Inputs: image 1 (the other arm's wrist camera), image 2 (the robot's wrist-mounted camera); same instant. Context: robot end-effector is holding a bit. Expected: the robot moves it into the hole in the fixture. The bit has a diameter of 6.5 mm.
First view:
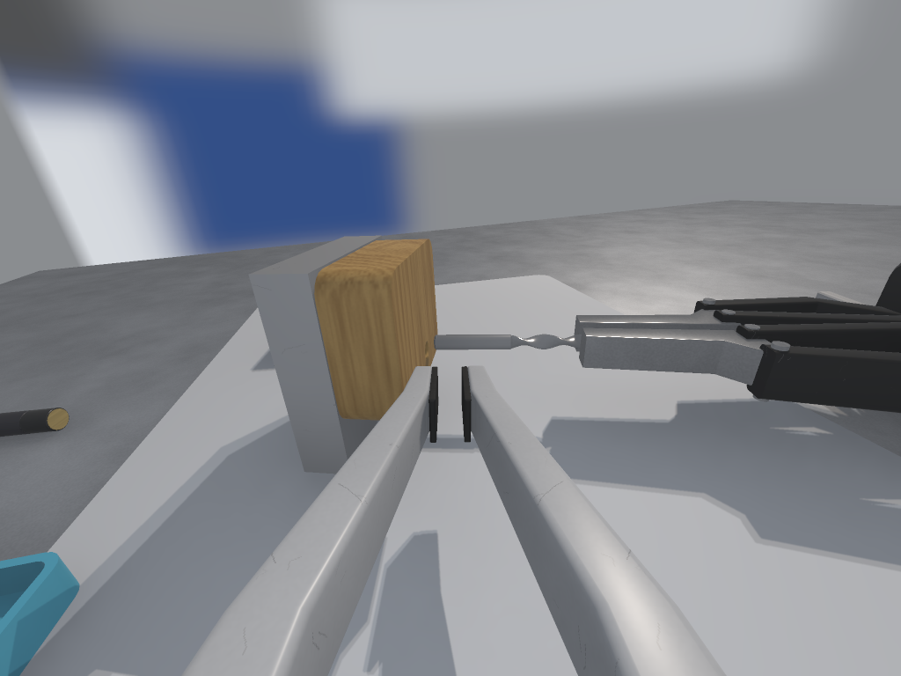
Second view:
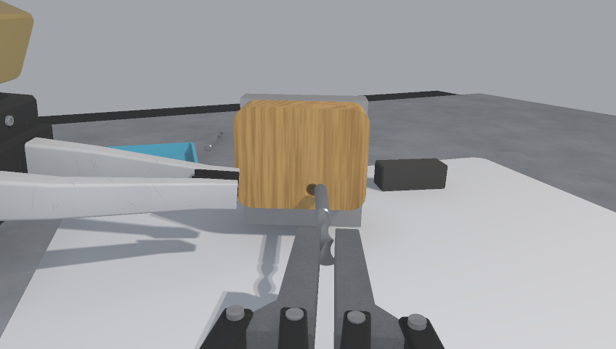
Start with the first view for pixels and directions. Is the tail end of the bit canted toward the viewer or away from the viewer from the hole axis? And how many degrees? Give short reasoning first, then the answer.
If it were straight, the bit would be seen about 80° from end-on
It's seen about 82° from end-on
Its tail end leans 82 - 80 = 2° away from the viewer, so its leading end points toward the viewer
=> away, 2°

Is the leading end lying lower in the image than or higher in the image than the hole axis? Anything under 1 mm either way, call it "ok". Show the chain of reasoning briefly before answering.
Leading end at (434, 342), hole at (426, 350)
Gap along the axis ≈ 2.8 mm
Pushed straight in, it lands at (428, 342)
Its miss has a component of 8.4 px toward the top of the picture
Scale that way ≈ 2.33 px/mm
Offset = 8.4 / 2.33 = 3.6 mm
=> higher

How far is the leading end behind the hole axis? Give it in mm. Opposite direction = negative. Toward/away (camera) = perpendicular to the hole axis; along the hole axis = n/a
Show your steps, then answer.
The first view: leading end at (434, 342), hole at (426, 350)
The second view: leading end at (320, 189), hole at (312, 190)
Let g be the gap along the axis, d the offset away from the first view's camera, and s the offset downward in the first view
s ≈ -3.6 mm
In the first view it looks 3.3 mm out along the axis: 0.98 g + 0.2 d = 3.3
In the second view it looks 4.1 mm across the axis (right is positive): 0.92 d - 0.39 s = 4.1
Solving: g = 2.8 mm, d = 2.9 mm
=> +2.9
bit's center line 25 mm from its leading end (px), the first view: (492, 342)
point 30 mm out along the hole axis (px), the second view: (310, 214)
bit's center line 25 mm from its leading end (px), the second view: (322, 208)
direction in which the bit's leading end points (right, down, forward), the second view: [-0.01, -0.32, 0.95]
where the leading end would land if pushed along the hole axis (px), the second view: (320, 187)

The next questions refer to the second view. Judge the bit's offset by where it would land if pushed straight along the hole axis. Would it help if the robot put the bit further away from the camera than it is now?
Yes

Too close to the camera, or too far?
Too close.
